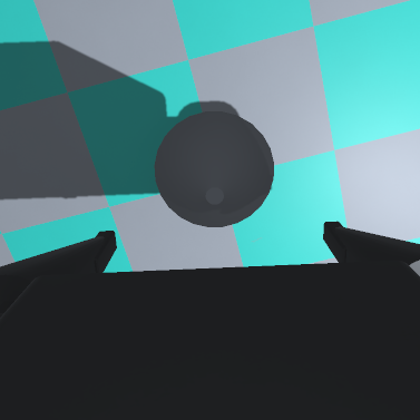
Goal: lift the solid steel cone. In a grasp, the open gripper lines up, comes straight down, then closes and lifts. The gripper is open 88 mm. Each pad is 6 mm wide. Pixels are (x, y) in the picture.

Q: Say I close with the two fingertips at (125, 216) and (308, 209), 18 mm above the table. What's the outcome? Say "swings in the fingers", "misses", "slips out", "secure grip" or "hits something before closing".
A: slips out
